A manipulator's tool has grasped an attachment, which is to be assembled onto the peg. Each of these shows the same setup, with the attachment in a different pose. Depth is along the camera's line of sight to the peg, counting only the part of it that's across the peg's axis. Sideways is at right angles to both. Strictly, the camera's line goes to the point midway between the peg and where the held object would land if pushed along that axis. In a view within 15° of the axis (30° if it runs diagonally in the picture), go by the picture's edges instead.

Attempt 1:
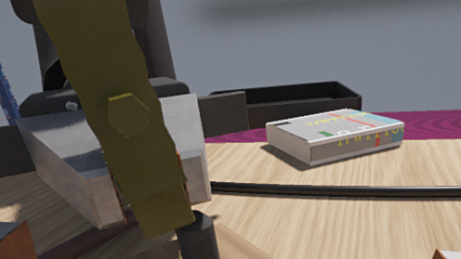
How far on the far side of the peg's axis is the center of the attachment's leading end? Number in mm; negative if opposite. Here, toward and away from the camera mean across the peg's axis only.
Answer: -3.0
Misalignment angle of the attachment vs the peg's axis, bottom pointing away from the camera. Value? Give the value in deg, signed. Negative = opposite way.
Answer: 0.0
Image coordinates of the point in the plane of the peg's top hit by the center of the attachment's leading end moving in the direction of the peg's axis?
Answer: [166, 226]

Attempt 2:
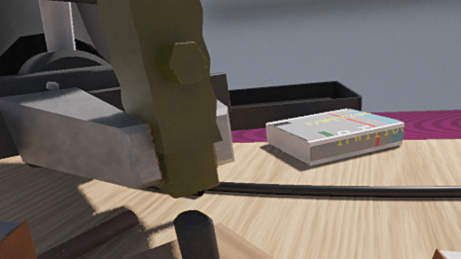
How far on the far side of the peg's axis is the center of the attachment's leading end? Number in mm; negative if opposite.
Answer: 0.0
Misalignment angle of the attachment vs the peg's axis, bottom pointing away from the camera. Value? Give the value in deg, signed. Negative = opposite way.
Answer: 0.0
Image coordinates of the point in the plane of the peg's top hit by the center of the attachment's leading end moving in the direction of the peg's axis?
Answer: [191, 217]

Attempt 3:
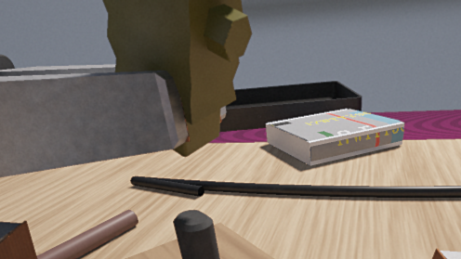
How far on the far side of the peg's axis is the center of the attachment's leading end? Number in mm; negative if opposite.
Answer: 2.7
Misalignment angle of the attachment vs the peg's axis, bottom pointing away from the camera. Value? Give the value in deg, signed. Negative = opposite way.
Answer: 26.2
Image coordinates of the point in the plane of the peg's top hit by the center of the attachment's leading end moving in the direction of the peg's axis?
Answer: [195, 212]

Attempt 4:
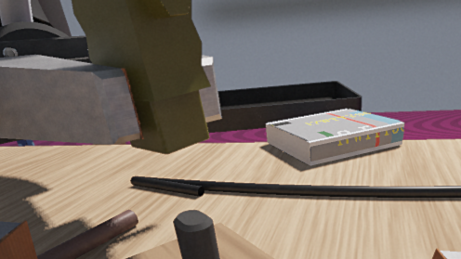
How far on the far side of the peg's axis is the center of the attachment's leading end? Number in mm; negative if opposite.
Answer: -0.7
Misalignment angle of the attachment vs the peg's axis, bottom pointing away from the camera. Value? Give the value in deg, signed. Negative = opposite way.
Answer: 0.4
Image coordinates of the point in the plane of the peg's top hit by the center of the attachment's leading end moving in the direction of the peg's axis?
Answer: [187, 218]

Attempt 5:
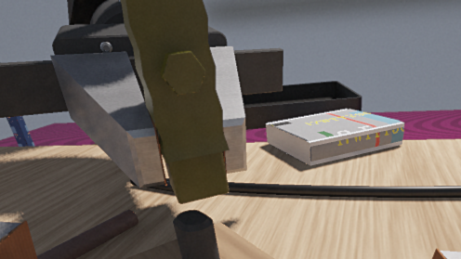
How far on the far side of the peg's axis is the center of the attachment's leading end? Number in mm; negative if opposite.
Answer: -1.5
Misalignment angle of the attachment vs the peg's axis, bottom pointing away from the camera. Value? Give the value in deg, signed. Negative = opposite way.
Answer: 1.2
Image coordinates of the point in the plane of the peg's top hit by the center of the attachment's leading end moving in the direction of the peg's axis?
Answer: [204, 216]

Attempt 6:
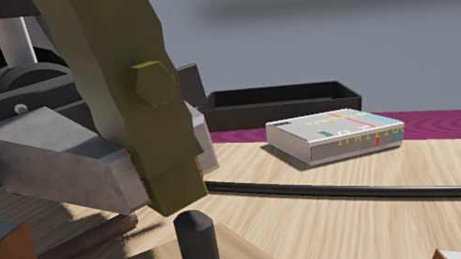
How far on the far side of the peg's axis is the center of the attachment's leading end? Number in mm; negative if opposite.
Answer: -2.0
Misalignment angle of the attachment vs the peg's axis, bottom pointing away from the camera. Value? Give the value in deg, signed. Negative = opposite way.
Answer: 3.0
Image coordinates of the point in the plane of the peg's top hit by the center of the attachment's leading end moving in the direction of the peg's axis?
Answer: [179, 222]

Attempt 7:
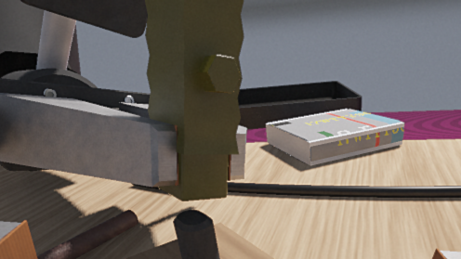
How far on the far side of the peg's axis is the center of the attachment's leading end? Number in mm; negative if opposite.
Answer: 0.4
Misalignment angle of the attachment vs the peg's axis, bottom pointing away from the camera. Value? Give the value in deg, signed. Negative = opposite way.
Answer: -7.9
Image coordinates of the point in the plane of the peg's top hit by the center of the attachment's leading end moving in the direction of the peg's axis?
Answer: [196, 215]

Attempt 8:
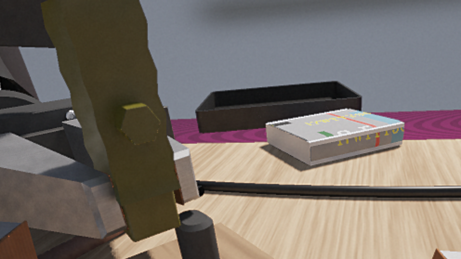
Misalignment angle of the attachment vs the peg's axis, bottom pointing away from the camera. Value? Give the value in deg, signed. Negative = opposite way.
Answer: 2.4
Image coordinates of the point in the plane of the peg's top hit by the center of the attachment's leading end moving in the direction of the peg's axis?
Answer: [147, 224]
